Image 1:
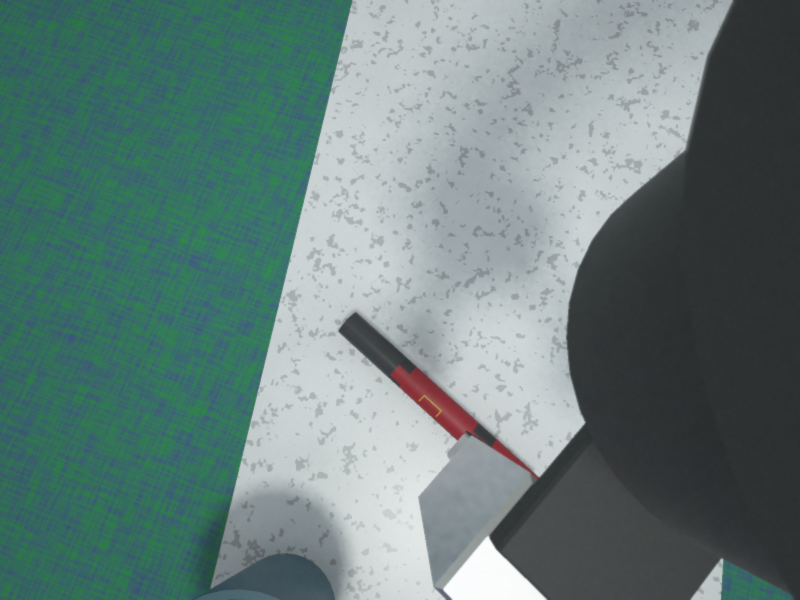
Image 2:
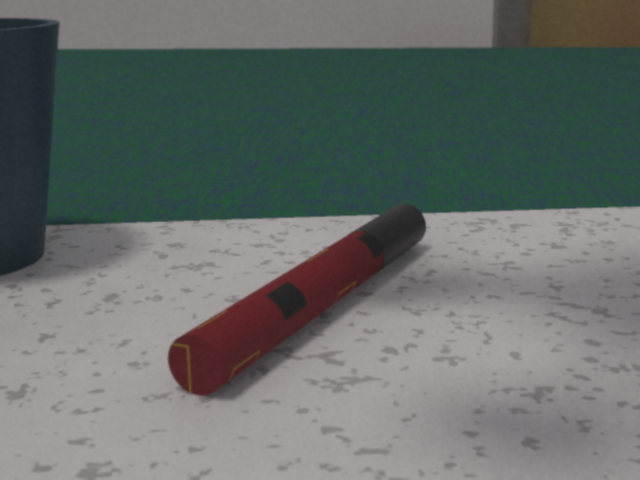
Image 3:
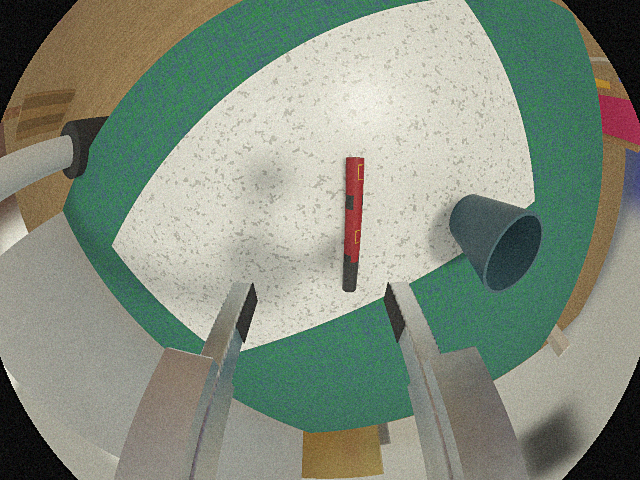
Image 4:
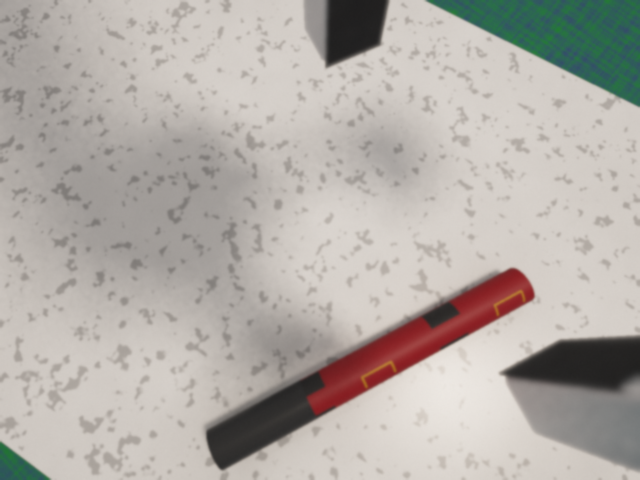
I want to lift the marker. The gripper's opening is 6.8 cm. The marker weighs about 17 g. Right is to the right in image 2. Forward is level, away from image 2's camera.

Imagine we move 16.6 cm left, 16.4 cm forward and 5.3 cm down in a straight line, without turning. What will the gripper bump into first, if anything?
The cup
